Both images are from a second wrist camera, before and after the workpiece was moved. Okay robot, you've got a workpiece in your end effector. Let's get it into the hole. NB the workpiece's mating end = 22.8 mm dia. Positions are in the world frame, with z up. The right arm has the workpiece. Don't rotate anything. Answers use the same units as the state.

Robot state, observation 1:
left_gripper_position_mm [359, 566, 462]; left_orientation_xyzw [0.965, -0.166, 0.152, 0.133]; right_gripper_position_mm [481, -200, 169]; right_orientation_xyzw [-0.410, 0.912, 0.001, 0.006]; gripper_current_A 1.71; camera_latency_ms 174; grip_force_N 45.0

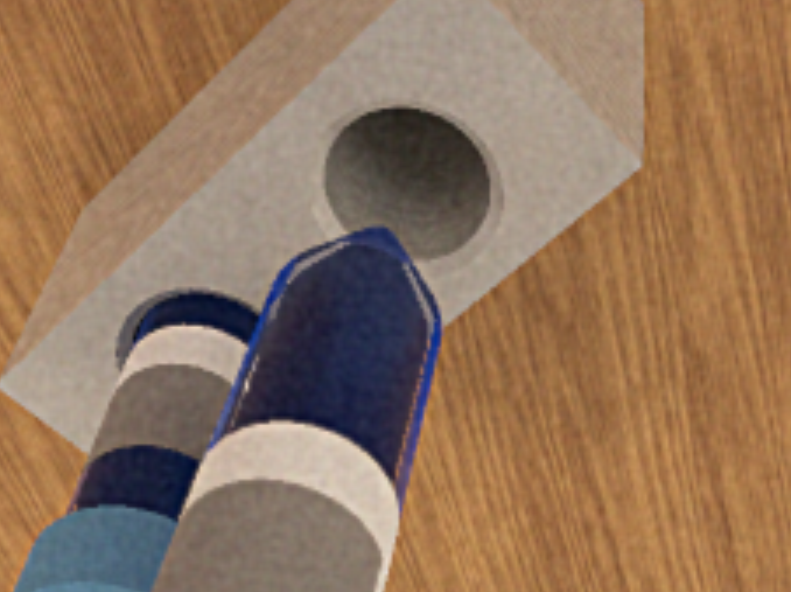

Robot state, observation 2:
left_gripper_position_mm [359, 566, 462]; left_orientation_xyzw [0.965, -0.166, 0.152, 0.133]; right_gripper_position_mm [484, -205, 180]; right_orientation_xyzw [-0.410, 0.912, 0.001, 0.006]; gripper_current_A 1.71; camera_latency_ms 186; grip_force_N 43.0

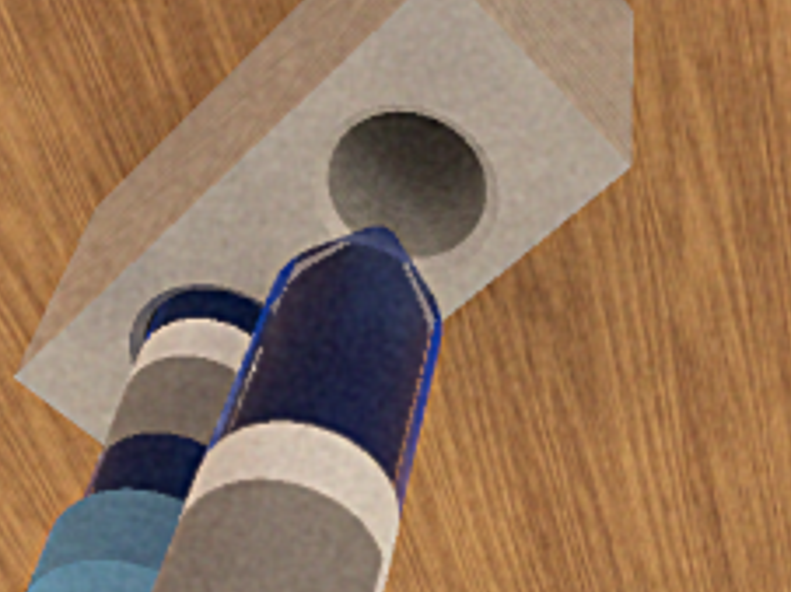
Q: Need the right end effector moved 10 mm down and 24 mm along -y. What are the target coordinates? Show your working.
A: Now at [484, -205, 180]
Move by [0, -24, -10]
x: 484 + 0 = 484
y: -205 - 24 = -229
z: 180 - 10 = 170
Answer: [484, -229, 170]
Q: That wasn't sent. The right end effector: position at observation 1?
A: [481, -200, 169]
